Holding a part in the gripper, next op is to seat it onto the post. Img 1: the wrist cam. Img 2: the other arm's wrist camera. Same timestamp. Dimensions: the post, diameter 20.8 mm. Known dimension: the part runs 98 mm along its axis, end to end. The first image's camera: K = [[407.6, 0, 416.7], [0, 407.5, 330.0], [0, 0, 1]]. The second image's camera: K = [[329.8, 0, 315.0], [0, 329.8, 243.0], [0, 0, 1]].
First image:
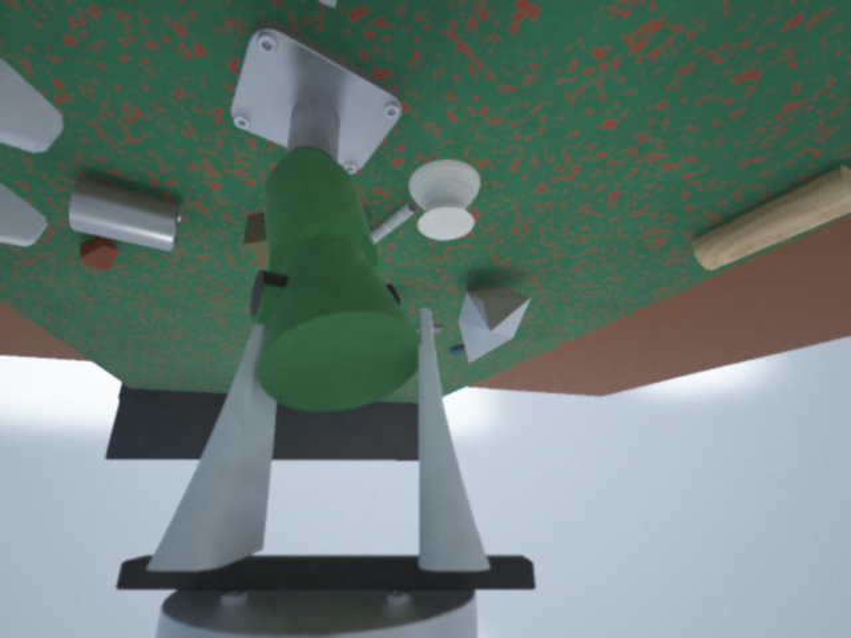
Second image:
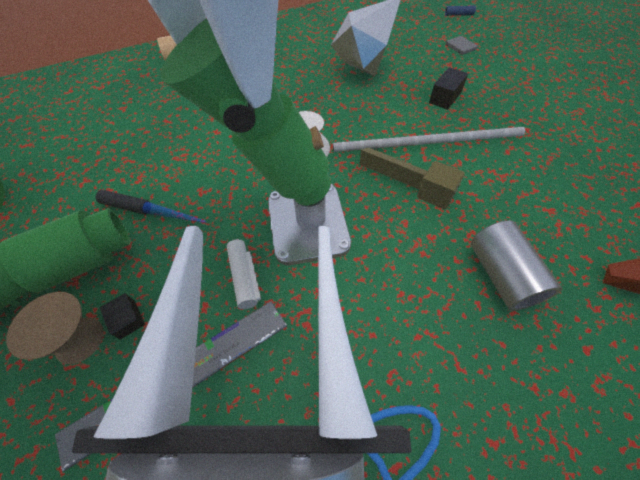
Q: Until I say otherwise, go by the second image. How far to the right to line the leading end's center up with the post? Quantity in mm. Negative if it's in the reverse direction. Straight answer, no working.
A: -2
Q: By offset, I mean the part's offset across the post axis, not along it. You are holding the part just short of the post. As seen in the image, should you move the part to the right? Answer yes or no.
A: No
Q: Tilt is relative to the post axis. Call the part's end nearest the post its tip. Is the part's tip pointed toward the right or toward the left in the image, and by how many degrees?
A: Toward the right, 24°
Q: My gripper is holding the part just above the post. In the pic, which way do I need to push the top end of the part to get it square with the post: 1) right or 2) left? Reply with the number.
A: 1
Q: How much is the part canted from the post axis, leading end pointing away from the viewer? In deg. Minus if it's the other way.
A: 1
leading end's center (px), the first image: [307, 178]
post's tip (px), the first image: [311, 165]
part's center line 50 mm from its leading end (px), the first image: [322, 254]
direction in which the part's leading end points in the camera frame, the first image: [-0.27, -0.75, 0.61]
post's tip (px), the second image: [309, 194]
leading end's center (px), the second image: [312, 188]
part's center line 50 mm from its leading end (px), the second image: [268, 130]
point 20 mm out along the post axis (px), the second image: [307, 171]
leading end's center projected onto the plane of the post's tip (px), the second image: [312, 193]
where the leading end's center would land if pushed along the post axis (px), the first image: [308, 168]
